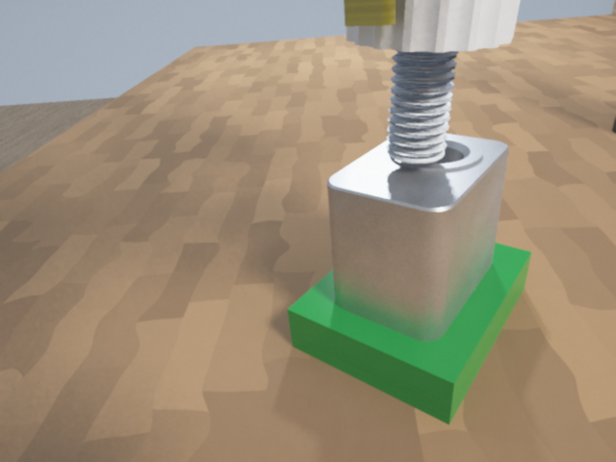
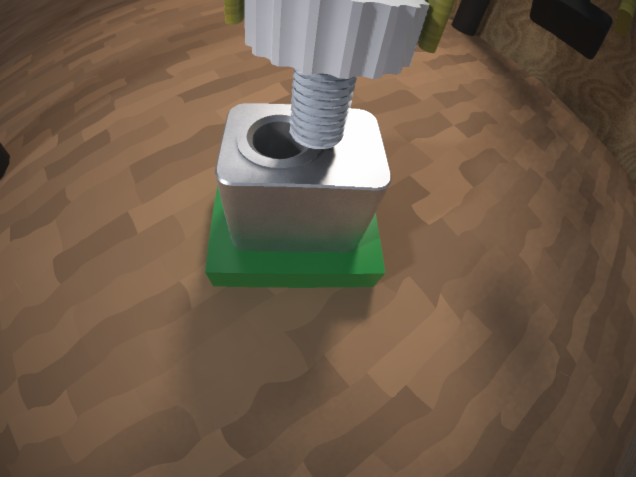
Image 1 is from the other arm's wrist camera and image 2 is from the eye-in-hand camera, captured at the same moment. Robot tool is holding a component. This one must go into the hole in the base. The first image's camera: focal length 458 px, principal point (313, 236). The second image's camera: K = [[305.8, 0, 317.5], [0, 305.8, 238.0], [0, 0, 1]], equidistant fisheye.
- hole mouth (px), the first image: (434, 150)
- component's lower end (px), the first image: (415, 153)
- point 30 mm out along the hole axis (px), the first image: (440, 63)
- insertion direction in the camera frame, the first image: [0.08, 0.85, 0.51]
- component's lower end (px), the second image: (316, 132)
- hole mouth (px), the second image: (280, 135)
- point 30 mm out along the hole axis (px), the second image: (284, 65)
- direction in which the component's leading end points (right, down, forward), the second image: [-0.11, 0.51, 0.85]
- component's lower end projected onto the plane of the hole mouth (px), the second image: (315, 139)
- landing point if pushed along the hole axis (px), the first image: (414, 162)
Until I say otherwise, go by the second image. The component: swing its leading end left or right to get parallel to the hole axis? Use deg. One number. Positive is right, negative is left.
-1
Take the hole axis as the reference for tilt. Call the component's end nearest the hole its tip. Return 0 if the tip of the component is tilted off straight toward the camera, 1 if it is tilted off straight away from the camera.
0
